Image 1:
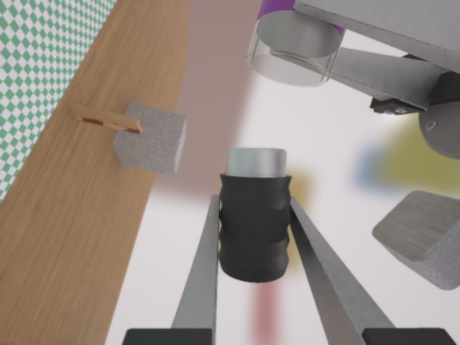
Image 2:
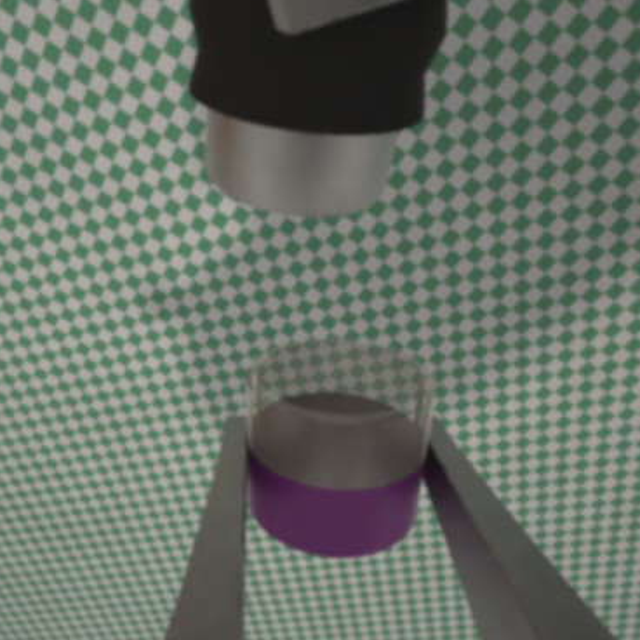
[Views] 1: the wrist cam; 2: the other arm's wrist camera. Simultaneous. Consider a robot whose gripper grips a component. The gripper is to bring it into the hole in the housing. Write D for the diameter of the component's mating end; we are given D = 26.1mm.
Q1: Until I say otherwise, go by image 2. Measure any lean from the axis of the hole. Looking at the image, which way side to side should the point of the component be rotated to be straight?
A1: Right
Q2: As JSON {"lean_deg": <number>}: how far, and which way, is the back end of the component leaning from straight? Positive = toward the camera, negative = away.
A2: {"lean_deg": 14}
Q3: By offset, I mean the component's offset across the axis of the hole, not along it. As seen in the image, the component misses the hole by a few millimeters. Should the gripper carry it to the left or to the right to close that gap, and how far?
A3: To the right, 8.4 mm
